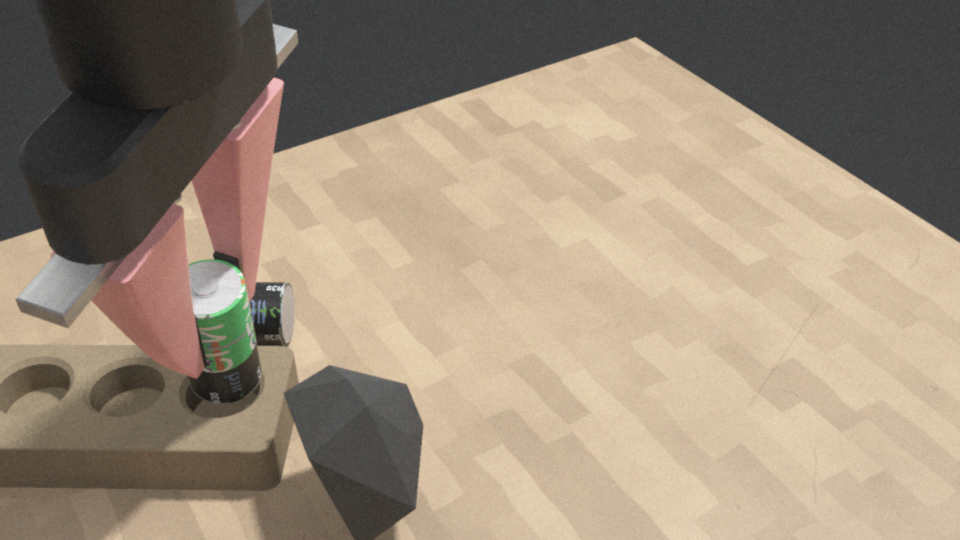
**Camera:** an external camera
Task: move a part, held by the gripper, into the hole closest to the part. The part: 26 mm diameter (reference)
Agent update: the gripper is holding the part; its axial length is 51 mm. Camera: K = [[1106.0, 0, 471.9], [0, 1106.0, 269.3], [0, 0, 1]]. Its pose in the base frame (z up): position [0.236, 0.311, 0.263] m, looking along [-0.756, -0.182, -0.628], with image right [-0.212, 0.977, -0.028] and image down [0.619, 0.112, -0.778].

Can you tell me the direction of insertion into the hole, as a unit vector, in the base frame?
[0.00, 0.00, -1.00]
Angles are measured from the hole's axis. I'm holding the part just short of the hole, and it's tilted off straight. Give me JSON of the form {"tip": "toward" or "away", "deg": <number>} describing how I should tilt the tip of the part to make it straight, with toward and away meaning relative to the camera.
{"tip": "toward", "deg": 10}
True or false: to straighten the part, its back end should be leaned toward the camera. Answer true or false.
false
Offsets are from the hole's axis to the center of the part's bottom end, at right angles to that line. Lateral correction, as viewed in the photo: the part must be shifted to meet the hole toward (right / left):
Left
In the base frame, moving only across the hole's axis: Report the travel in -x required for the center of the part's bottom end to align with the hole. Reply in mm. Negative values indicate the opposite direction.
-4.0
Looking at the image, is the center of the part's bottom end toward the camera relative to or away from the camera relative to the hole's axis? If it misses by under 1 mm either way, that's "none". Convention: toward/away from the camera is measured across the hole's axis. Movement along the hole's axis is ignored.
Away
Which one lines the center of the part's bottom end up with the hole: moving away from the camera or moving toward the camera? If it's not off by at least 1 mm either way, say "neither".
Toward
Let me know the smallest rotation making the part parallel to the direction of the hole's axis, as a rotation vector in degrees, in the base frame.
[5, -9, 0]
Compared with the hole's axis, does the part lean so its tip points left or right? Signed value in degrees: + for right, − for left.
0
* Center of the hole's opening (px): (221, 387)
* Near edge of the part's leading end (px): (232, 403)
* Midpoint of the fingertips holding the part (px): (215, 333)
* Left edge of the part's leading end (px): (190, 384)
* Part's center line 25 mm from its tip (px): (216, 333)
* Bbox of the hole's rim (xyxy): [184, 361, 259, 414]
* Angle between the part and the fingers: 0 deg
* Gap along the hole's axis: 2.3 mm
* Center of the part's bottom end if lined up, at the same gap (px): (220, 382)
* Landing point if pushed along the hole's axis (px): (227, 379)
